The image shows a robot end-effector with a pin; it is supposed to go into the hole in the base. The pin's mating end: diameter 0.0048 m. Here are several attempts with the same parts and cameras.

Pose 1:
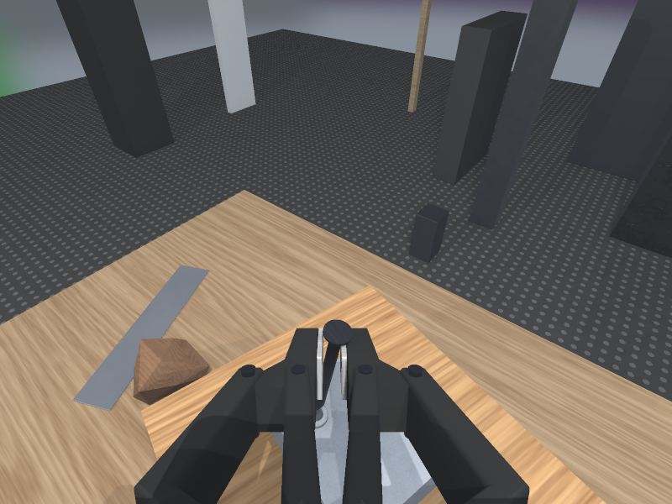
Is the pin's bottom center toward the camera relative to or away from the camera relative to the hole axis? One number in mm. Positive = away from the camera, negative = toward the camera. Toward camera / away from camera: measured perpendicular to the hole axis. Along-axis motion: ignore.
-2

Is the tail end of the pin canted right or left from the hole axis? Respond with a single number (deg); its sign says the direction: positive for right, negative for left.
+8
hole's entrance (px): (315, 413)

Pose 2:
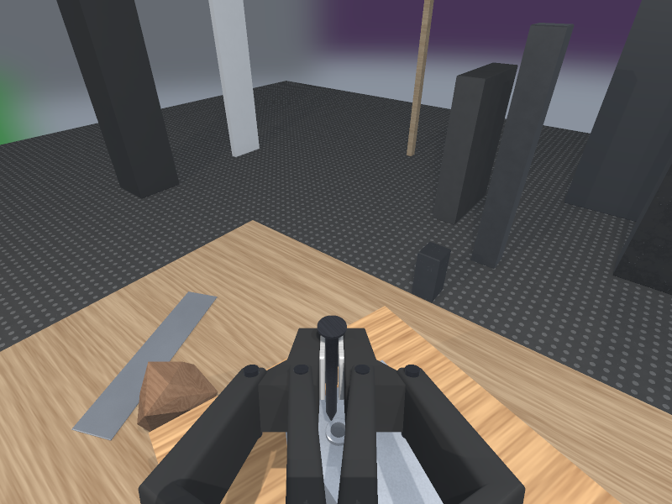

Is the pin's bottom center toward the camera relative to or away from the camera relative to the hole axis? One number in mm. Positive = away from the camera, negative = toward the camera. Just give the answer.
+3

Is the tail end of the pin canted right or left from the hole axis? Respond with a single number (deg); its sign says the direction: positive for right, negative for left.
0
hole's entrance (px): (338, 429)

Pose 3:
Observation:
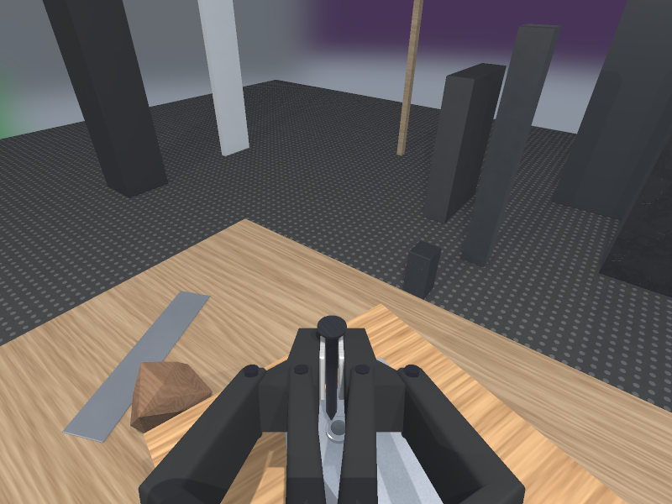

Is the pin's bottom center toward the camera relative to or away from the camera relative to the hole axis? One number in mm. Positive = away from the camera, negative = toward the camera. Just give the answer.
+3

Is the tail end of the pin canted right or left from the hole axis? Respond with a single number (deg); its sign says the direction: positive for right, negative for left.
0
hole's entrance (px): (338, 427)
